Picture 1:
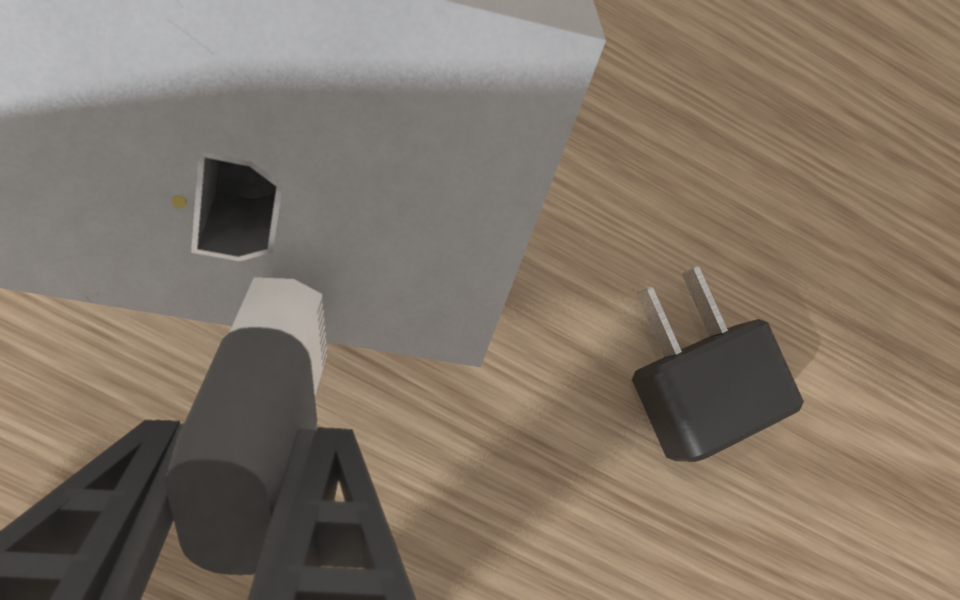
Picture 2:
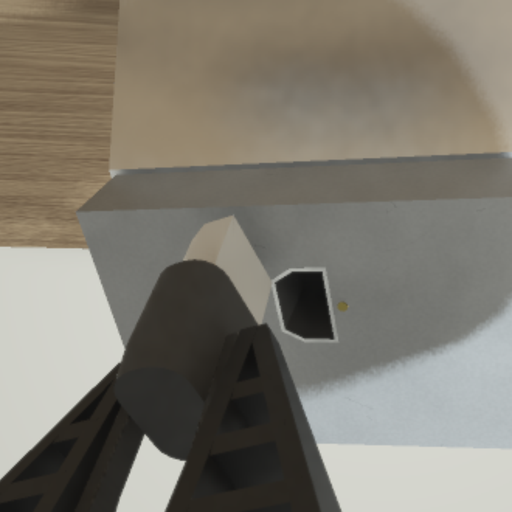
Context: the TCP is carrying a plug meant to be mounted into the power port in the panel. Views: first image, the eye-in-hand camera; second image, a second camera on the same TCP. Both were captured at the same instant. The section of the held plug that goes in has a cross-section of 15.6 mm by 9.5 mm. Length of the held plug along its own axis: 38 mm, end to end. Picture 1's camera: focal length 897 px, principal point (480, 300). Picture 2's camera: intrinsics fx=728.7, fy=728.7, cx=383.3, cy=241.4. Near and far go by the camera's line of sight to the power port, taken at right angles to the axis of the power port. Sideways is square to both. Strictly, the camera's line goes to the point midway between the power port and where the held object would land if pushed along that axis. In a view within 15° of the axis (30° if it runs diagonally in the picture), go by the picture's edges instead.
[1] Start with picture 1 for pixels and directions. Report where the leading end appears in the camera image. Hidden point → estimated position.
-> (292, 322)

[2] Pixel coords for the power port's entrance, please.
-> (236, 211)

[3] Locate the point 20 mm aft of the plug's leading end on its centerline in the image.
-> (260, 414)

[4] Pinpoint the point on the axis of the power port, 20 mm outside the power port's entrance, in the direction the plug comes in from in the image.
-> (208, 308)

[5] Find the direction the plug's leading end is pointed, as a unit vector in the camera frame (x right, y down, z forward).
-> [0.04, -0.57, 0.82]

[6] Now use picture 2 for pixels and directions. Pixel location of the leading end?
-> (230, 256)

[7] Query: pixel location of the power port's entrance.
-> (304, 306)

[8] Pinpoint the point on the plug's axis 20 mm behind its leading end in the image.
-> (203, 330)

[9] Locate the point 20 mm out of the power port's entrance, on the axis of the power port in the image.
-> (275, 374)

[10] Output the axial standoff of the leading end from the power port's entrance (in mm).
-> 5

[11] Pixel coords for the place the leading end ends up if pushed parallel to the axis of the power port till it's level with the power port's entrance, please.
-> (238, 242)

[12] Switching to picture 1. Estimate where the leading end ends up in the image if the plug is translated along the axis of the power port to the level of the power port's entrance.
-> (296, 300)

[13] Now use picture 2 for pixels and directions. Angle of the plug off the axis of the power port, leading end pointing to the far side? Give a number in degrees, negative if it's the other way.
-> -1

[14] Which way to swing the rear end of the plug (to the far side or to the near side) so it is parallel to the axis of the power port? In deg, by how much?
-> 1° to the near side

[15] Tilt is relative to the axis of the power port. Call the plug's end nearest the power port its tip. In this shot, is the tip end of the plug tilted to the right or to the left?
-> It's tilted to the left.

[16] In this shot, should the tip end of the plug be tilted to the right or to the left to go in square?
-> It should be tilted to the right.

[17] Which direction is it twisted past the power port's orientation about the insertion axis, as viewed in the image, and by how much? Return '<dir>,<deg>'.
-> counterclockwise,14

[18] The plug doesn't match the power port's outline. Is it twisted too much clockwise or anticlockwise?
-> anticlockwise

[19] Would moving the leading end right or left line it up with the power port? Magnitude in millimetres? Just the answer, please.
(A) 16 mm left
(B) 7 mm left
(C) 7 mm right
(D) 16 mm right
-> D

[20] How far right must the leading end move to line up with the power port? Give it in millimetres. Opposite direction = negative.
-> +16

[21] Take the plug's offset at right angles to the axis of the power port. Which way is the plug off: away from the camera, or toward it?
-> toward

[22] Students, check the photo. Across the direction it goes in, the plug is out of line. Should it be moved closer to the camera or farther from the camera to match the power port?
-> Farther
